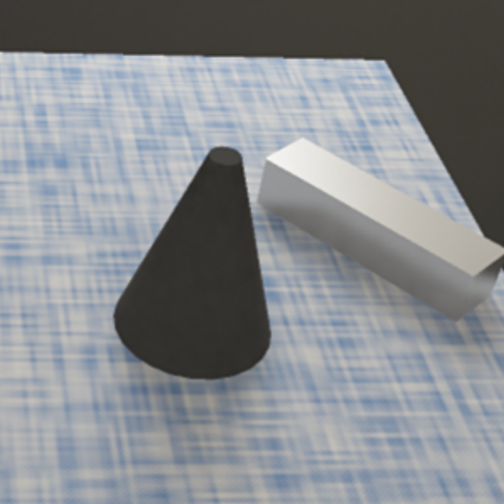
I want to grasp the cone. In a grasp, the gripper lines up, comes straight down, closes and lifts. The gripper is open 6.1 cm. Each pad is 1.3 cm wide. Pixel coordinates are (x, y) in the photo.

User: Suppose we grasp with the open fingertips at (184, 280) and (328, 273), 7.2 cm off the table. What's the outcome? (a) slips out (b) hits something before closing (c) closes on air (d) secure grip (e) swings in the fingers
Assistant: c
